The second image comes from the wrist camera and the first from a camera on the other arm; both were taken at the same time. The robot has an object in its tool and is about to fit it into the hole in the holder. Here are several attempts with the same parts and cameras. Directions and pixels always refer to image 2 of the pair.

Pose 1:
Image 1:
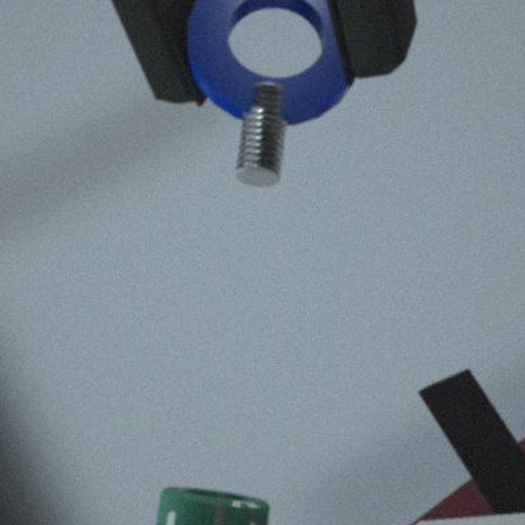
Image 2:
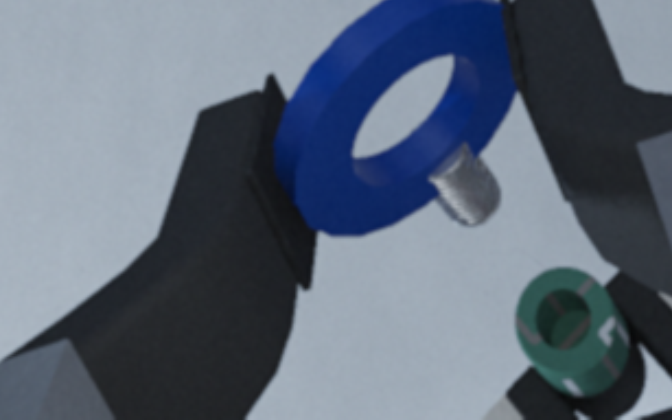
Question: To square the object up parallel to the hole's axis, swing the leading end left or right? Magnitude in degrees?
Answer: 0°
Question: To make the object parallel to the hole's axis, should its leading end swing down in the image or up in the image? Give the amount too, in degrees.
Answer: 0°
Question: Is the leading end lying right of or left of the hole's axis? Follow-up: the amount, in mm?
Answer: 0.0 mm
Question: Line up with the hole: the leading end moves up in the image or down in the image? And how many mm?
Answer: 0.0 mm
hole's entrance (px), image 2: x=563, y=318
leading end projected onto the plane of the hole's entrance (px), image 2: x=563, y=318
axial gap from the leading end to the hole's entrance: 38.9 mm

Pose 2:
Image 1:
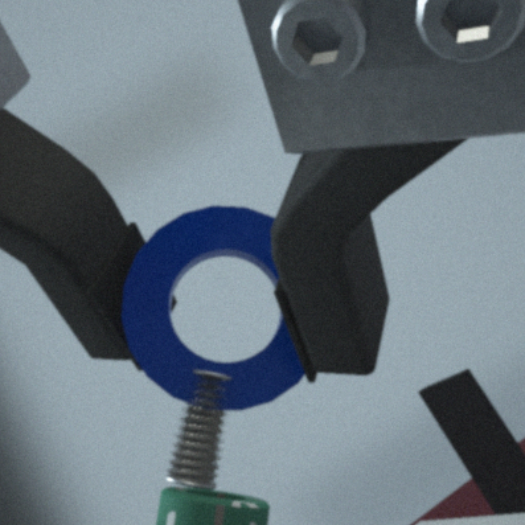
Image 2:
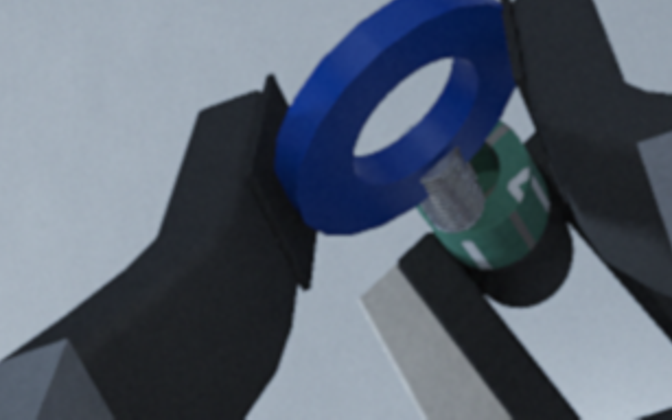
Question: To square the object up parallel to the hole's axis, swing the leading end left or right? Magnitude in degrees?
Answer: right, 4°
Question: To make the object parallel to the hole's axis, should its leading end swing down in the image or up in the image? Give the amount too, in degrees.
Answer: up, 1°
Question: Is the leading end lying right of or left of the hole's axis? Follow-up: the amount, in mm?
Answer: left, 1.1 mm
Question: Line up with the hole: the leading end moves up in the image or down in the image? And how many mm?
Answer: up, 3.5 mm
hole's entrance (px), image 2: x=466, y=170
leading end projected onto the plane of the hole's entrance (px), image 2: x=457, y=207
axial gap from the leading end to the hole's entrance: 0.9 mm

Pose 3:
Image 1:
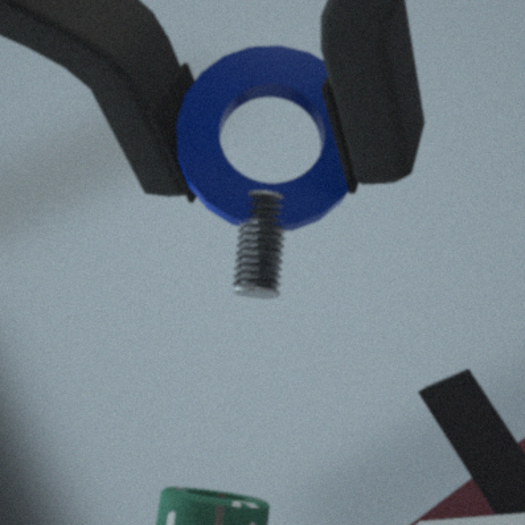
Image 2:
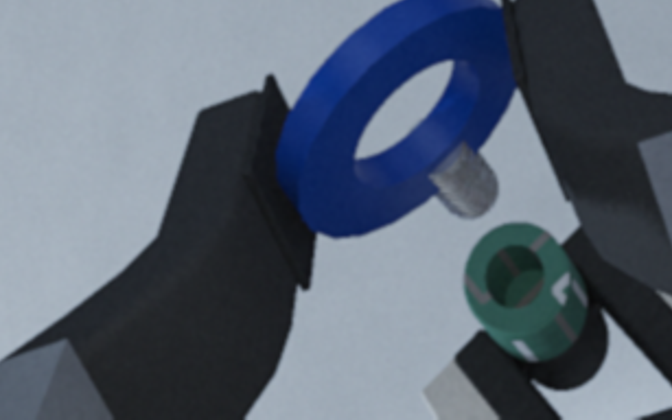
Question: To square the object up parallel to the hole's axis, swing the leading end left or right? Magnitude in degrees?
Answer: right, 1°
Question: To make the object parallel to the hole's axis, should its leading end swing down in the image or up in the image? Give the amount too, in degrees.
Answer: down, 3°
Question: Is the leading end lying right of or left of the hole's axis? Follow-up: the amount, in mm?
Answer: right, 1.9 mm
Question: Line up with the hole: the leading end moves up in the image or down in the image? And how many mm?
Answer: down, 0.3 mm
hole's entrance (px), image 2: x=514, y=276
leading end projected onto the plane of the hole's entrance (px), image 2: x=530, y=271
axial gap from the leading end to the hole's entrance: 23.5 mm

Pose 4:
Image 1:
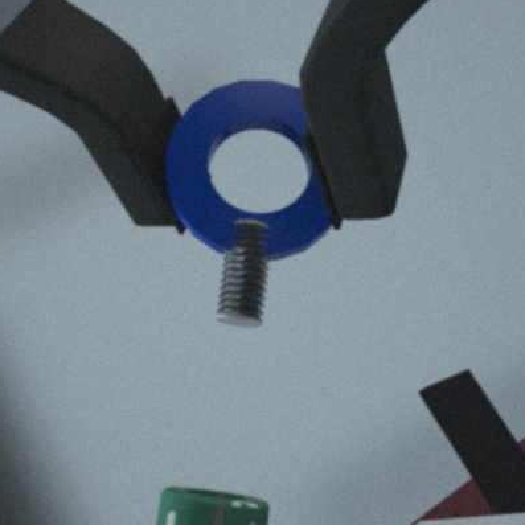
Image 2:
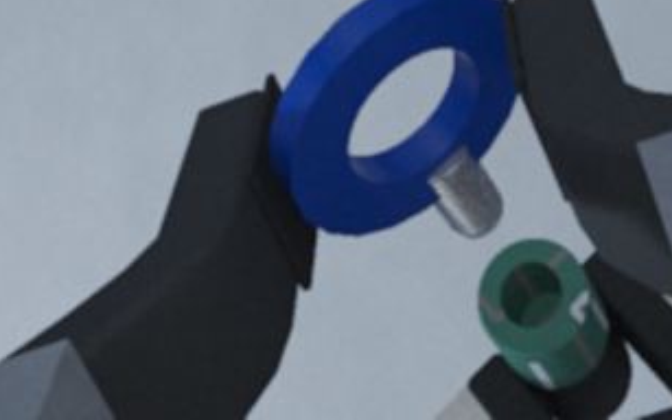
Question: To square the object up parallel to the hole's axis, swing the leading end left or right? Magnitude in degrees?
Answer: 0°
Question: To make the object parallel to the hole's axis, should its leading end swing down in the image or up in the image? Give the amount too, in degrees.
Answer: 0°
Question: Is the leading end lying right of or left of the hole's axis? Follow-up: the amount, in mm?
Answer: 0.0 mm
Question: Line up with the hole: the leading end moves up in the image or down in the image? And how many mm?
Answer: down, 0.1 mm
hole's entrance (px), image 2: x=530, y=294
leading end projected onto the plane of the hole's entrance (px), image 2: x=530, y=293
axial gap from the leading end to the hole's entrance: 20.0 mm

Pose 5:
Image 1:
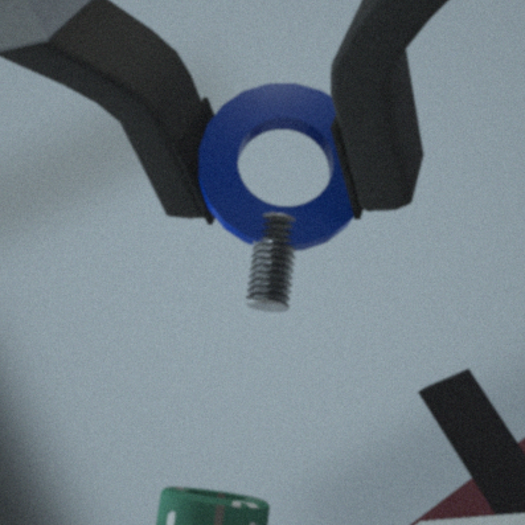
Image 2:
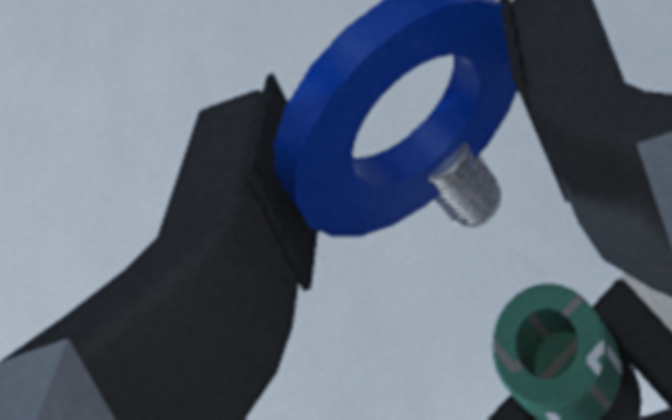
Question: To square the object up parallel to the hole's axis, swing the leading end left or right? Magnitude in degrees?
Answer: 0°
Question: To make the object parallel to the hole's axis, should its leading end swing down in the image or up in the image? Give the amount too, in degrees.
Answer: 0°
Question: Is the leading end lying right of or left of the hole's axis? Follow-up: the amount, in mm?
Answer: left, 1.0 mm
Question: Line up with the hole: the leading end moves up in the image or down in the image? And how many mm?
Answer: down, 6.9 mm
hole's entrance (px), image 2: x=546, y=343
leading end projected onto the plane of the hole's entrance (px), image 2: x=532, y=277
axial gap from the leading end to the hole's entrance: 23.5 mm
